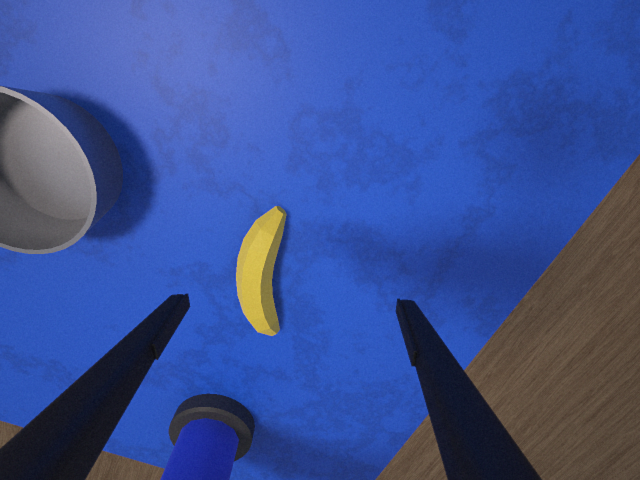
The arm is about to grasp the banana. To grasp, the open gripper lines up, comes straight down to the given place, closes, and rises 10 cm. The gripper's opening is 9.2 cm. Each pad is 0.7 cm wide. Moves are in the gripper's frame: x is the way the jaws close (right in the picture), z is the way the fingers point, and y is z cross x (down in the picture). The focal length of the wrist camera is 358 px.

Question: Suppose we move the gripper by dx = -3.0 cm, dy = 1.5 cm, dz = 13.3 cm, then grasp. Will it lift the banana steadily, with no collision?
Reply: No.
